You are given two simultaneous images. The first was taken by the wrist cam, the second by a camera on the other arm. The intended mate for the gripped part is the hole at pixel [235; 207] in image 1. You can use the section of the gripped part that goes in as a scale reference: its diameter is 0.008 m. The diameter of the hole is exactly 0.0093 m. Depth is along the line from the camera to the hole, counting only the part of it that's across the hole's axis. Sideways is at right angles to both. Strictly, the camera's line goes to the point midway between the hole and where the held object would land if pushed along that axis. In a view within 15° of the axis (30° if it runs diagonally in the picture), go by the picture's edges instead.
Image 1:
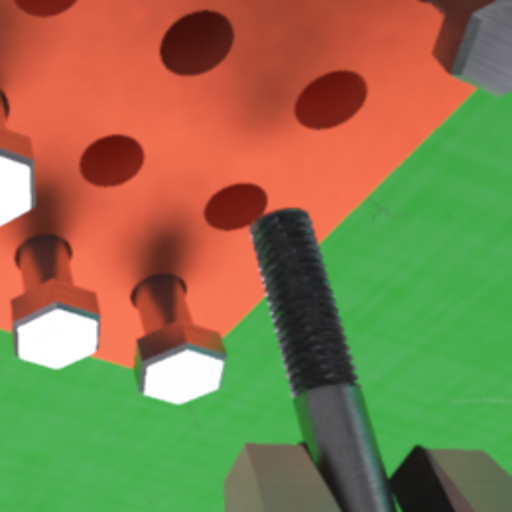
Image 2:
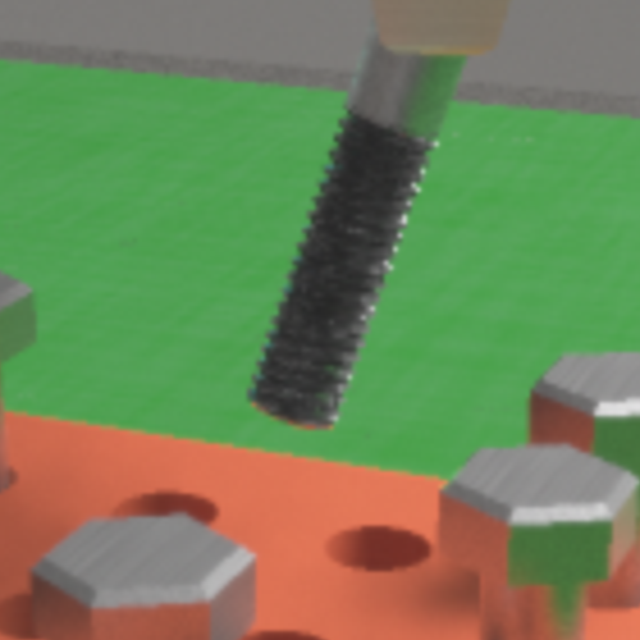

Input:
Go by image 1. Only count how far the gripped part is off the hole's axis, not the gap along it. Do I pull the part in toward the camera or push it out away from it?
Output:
Push it out away from the camera, 5.9 mm.
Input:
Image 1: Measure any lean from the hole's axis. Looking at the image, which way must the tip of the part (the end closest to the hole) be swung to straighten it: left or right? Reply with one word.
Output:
left
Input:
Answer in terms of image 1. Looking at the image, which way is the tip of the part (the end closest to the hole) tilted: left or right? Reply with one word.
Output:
right
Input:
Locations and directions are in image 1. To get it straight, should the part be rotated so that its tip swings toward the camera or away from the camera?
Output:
Away from the camera
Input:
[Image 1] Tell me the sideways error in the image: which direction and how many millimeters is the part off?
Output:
Right, 4.4 mm
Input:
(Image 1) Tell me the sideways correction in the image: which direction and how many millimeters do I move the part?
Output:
Left, 4.4 mm
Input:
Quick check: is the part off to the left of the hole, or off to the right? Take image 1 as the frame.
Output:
It's off to the right.
